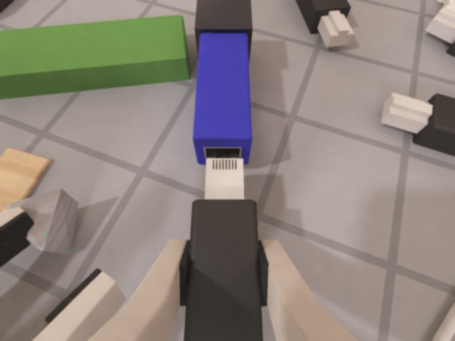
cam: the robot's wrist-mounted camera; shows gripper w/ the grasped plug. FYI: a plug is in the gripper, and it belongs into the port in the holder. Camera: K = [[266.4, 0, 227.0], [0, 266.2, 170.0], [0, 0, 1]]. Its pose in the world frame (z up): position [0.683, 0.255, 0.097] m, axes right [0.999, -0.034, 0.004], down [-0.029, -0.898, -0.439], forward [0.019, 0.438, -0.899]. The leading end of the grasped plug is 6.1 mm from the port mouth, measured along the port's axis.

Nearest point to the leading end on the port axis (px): [222, 168]
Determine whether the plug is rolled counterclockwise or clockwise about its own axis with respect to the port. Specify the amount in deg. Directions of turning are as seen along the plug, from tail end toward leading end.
0°
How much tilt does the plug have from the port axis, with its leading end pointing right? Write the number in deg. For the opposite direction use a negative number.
0
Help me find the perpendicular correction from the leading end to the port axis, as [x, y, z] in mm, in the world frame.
[-0.7, 0.0, -4.1]
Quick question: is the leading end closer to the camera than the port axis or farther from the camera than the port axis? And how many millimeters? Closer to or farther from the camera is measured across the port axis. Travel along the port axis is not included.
4.1 mm closer
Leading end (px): [224, 162]
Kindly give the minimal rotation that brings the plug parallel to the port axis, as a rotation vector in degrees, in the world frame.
[0, 0, 0]
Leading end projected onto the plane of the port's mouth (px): [224, 147]
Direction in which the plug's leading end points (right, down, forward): [0.00, -0.90, 0.44]
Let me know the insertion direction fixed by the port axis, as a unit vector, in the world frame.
[0.04, 1.00, 0.00]
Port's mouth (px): [222, 153]
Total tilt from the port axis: 0°
